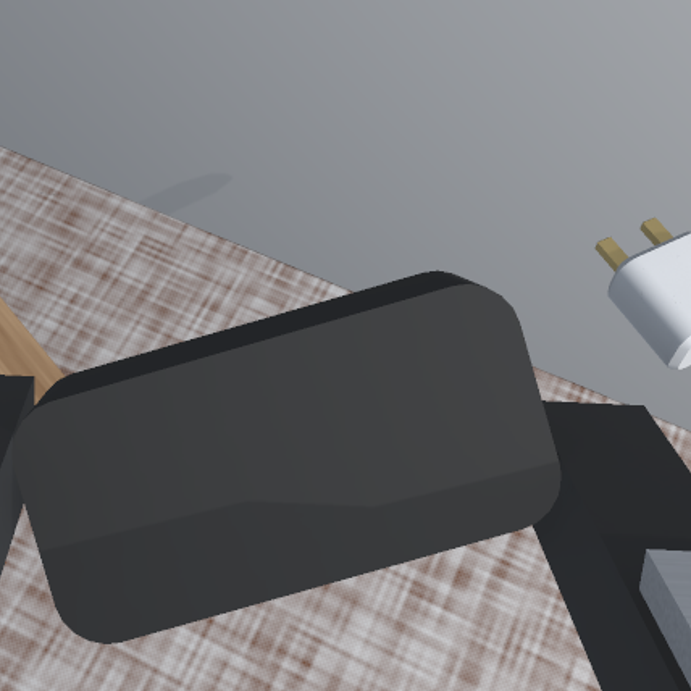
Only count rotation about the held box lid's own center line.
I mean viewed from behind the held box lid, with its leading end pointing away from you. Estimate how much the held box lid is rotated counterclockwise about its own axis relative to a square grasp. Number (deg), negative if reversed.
19

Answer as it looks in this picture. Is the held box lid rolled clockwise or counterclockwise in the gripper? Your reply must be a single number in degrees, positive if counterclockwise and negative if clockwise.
19

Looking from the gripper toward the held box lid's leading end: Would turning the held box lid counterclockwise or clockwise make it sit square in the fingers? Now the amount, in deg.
19° clockwise

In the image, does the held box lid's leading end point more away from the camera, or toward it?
away

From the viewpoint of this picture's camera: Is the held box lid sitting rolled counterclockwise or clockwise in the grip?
counterclockwise
